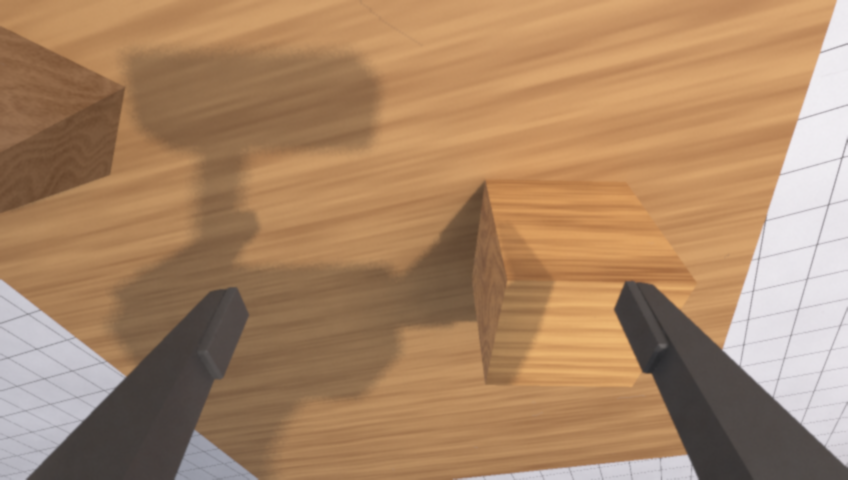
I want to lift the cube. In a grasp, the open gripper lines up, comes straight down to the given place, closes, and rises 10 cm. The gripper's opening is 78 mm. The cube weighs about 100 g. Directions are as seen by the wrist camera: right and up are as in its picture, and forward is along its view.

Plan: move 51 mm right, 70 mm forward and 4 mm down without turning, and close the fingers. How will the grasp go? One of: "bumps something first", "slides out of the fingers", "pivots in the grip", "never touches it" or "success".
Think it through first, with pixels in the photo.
Open fingertips: (459, 283) and (667, 280)
Their height above the table: 29 mm
Way in: clear.
The fingers overlap it by 26 mm from their tips.
Width at the pads: 54 mm
Once gripped, the pads press on it head-on.
Weight: about 100 g
Center of mass: (557, 280), 1 mm horizontally from the middle of where it's gripped
The pads can hold that.
Answer: success
